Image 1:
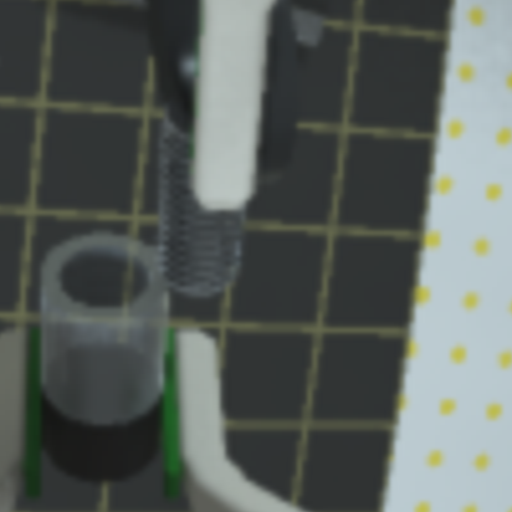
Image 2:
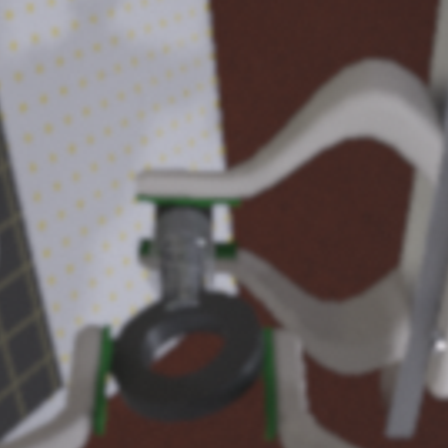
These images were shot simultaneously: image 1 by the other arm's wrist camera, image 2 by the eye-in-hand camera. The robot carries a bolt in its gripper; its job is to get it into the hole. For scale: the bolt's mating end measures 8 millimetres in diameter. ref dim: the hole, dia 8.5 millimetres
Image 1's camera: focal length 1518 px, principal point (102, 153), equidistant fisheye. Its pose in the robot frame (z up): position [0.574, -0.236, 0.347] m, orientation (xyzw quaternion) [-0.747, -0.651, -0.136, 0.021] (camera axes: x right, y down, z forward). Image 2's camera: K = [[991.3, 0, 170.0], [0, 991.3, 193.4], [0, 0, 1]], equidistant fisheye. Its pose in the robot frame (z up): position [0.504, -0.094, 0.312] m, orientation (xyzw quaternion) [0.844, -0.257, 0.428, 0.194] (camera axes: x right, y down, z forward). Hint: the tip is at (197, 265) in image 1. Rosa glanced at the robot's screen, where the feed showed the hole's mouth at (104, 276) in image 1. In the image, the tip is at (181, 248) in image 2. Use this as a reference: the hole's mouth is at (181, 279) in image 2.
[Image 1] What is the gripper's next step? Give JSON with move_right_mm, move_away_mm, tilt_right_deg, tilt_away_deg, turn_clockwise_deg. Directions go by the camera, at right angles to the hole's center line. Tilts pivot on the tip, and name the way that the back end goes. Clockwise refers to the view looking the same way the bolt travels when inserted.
{"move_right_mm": -8.6, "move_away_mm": -0.4, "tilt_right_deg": 0, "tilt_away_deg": 3, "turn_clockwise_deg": 0}
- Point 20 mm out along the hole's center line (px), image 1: (107, 105)
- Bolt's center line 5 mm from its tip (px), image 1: (200, 227)
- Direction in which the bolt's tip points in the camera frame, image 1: [-0.01, 0.74, 0.67]
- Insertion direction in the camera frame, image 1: [-0.01, 0.78, 0.63]
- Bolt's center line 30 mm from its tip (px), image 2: (188, 366)
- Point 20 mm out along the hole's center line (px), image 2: (178, 354)
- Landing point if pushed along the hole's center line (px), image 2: (181, 242)
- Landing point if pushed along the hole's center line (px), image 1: (196, 277)
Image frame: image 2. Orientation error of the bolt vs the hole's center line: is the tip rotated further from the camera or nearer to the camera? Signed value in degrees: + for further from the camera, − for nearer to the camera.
0
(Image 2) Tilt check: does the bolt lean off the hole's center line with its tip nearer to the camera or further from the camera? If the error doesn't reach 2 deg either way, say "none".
none
